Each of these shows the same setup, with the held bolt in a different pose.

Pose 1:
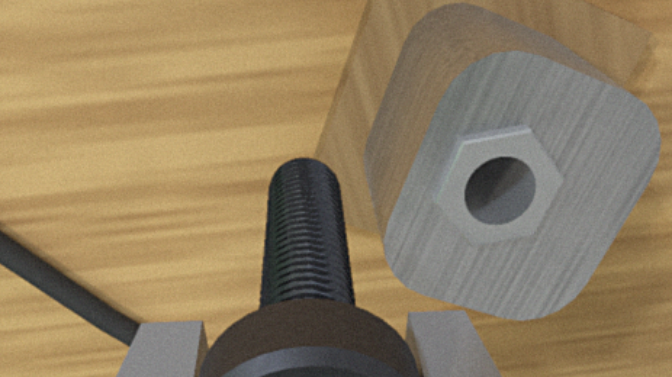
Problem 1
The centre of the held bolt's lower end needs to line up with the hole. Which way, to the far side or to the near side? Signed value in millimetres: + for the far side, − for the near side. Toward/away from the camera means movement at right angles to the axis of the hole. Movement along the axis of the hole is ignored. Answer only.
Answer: 13.1
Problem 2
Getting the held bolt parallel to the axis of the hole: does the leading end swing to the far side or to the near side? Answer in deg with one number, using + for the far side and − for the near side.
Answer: -0.4
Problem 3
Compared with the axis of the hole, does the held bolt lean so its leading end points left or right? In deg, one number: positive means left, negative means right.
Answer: -0.3
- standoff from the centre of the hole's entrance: 1.2 mm

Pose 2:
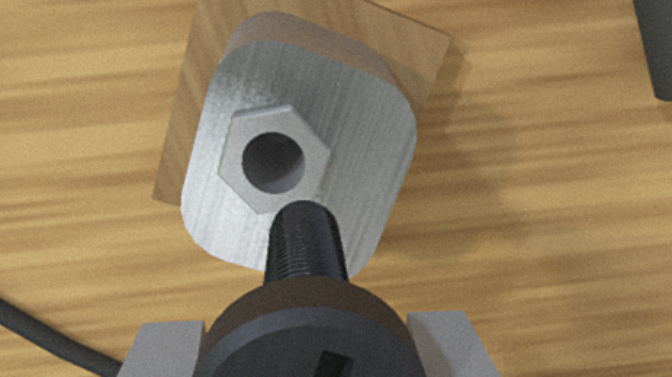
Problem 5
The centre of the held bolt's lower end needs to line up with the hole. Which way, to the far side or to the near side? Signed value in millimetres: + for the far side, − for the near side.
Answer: -3.2
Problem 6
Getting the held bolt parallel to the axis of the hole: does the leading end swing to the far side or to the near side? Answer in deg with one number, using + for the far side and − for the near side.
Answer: -6.7
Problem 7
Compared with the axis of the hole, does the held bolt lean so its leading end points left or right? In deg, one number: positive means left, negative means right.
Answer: -0.5
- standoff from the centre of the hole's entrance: 27.1 mm

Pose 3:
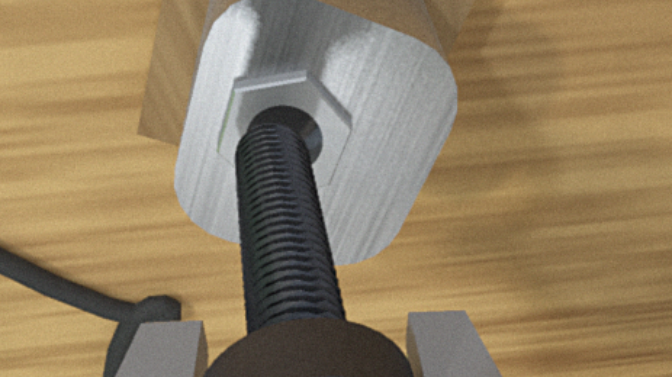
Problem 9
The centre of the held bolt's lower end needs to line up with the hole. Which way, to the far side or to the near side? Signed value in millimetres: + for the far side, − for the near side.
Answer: 0.3
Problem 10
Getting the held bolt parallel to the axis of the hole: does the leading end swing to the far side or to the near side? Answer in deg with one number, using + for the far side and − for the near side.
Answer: -2.8
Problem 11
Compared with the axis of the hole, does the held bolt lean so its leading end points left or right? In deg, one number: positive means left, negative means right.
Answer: 4.4
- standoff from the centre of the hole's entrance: 5.3 mm

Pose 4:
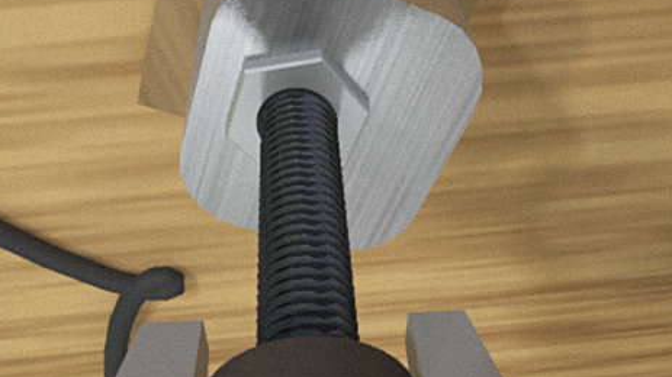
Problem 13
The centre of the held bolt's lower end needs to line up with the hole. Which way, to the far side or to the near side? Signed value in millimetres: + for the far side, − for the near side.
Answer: 0.2
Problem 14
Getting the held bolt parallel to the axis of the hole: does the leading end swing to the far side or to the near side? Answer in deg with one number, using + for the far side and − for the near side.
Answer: 0.1
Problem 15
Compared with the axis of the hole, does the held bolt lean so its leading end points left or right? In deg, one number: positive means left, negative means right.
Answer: 0.0
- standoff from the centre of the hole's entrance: 0.2 mm

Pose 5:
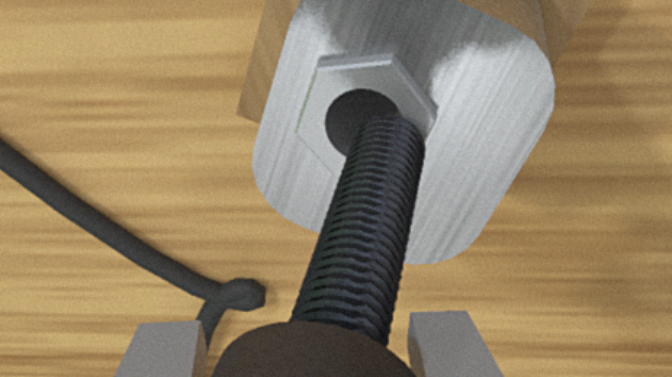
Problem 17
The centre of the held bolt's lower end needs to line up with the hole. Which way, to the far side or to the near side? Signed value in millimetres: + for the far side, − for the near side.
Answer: -1.9
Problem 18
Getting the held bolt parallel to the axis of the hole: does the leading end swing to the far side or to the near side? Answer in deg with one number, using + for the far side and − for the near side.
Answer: 0.7
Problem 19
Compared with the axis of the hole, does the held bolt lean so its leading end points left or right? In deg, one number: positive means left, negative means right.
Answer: -3.0
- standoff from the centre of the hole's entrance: 1.2 mm

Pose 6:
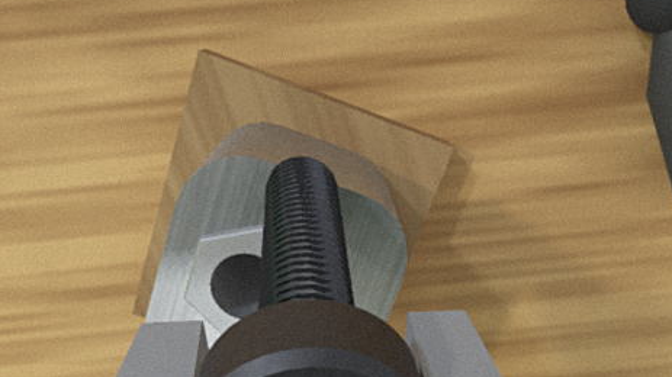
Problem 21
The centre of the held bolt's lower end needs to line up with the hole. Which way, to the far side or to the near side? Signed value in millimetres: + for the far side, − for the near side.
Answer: 20.6
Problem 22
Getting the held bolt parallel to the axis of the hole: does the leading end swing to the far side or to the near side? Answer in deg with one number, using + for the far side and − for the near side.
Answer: 9.2
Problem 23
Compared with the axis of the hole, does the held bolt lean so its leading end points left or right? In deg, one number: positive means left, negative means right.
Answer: 5.5
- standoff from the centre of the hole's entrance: 2.9 mm

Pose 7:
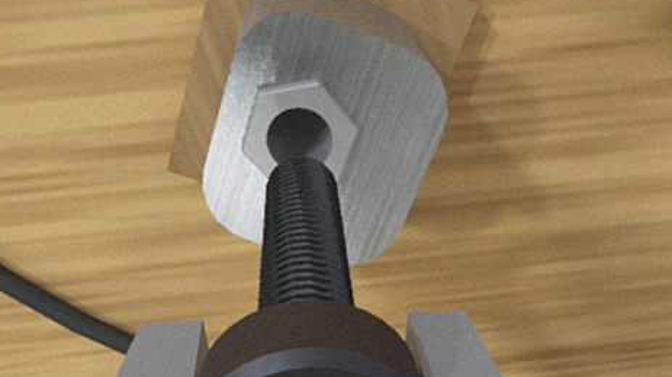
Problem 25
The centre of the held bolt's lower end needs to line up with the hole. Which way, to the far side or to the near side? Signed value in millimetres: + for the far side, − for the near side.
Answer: 0.0
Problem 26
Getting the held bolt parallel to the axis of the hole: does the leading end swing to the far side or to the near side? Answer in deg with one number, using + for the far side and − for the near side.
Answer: 0.0
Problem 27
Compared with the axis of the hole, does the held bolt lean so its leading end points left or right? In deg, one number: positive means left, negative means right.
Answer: 0.0
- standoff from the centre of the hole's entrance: 23.5 mm

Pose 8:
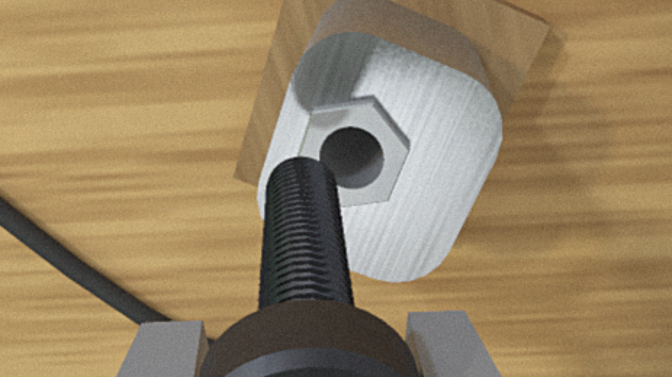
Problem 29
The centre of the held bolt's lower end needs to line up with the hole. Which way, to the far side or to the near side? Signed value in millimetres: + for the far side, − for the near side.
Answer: 1.4
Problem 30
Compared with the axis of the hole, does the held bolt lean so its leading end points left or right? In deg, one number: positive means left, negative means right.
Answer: 7.5
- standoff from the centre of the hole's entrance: 23.1 mm
